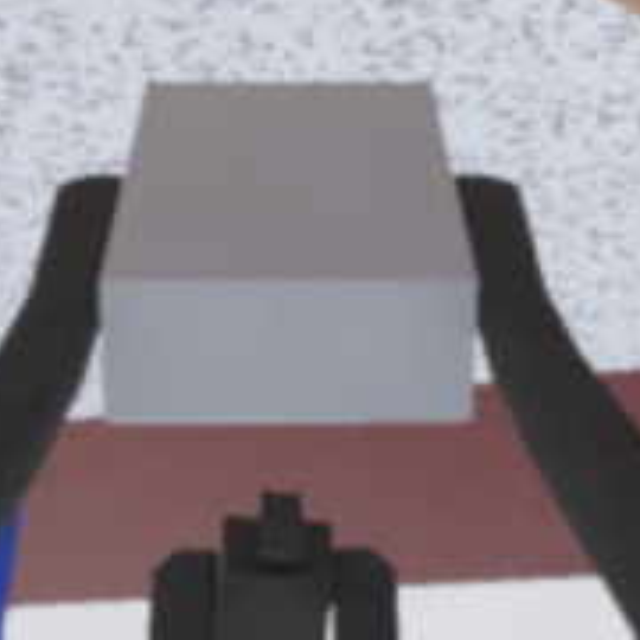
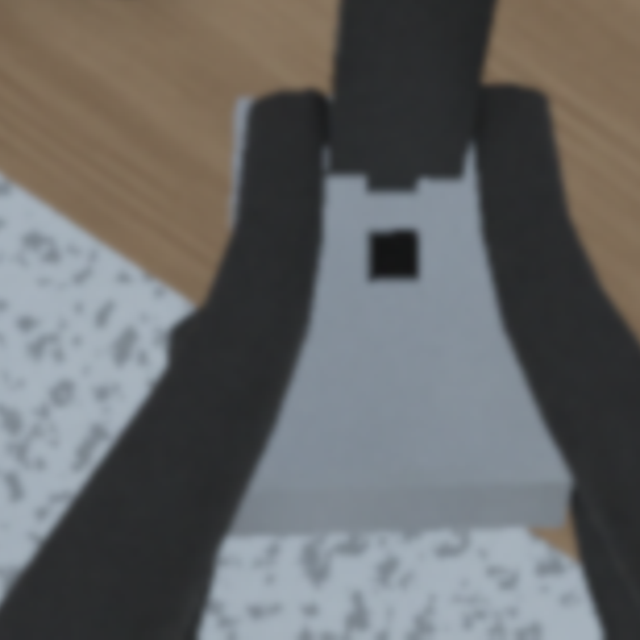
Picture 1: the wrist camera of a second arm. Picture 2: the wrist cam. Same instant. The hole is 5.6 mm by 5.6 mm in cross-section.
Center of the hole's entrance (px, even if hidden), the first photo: (283, 291)
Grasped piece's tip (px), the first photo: (282, 508)
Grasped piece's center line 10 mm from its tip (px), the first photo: (274, 578)
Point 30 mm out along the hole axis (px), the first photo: (282, 524)
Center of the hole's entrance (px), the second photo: (393, 254)
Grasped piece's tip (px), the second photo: (390, 170)
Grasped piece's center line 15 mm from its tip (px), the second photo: (403, 82)
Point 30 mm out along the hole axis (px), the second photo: (389, 121)
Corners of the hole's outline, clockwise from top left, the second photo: (367, 230), (418, 228), (420, 280), (368, 281)
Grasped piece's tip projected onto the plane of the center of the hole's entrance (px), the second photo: (394, 280)
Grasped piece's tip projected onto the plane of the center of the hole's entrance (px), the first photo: (283, 306)
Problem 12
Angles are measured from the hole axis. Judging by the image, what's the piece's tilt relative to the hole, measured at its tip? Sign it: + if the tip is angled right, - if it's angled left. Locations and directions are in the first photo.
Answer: 5.2°
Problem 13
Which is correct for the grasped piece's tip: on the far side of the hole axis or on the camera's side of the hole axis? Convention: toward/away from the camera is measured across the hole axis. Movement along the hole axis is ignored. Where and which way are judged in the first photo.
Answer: Camera's side
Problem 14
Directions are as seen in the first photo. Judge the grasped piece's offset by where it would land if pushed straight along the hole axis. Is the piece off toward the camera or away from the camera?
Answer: toward the camera
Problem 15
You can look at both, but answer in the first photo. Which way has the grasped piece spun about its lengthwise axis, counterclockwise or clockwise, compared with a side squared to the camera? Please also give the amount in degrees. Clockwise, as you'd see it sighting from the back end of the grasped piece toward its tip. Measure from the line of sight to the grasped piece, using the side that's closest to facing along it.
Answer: Can't tell exactly from this view: probably between 33.0° clockwise and 1.0° clockwise. I'd look again from closer, or from another side.
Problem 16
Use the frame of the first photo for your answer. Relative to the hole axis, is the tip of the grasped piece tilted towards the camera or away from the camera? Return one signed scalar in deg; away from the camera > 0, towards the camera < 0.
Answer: -4.4
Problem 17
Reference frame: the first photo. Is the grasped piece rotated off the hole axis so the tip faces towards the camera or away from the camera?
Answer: Towards
